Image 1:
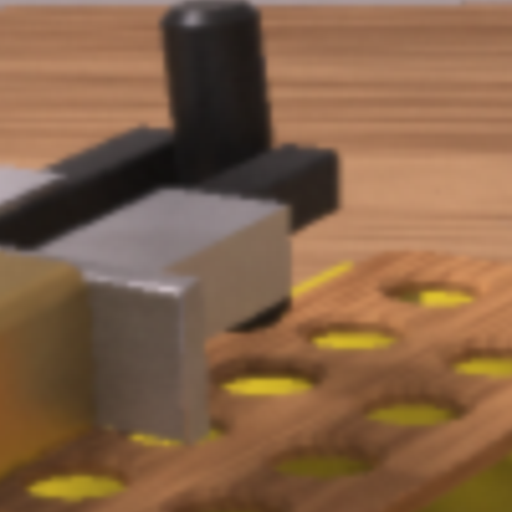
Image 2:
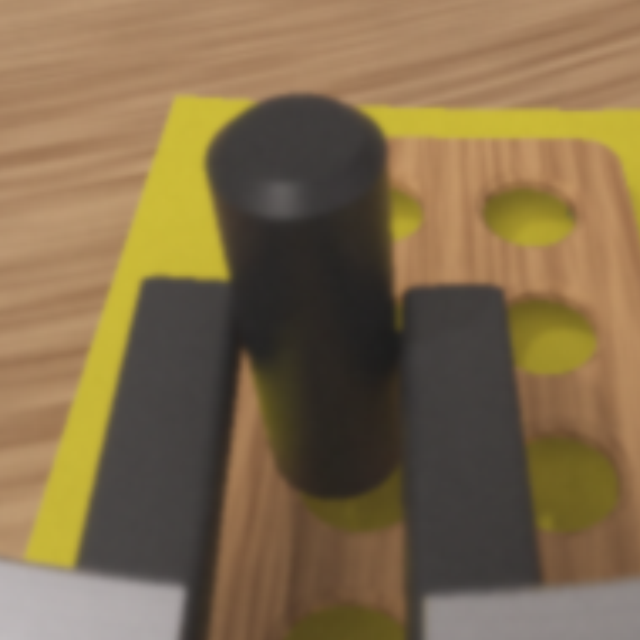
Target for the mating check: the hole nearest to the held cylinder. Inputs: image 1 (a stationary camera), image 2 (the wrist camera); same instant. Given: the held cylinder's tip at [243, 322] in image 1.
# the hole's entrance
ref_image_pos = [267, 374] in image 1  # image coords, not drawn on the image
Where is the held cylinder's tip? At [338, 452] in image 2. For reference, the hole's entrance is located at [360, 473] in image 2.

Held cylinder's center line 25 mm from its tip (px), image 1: [226, 173]
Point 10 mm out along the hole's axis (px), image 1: [265, 315]
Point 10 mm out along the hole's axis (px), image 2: [362, 436]
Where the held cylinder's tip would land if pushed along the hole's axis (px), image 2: [337, 485]
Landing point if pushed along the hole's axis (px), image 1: [245, 374]

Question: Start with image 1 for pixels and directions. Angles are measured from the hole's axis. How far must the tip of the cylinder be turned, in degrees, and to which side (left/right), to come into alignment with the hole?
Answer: 4 degrees, left

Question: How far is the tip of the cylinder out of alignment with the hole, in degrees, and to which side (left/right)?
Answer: 4 degrees, right

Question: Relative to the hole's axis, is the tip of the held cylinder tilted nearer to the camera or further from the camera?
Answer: Nearer

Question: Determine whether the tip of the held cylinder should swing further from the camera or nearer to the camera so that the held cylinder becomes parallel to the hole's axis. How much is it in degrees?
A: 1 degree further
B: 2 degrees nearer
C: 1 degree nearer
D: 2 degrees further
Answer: D

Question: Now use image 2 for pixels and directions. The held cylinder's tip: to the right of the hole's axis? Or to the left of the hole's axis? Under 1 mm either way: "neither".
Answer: Left

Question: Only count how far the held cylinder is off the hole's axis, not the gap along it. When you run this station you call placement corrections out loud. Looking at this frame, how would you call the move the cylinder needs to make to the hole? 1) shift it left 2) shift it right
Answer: 2
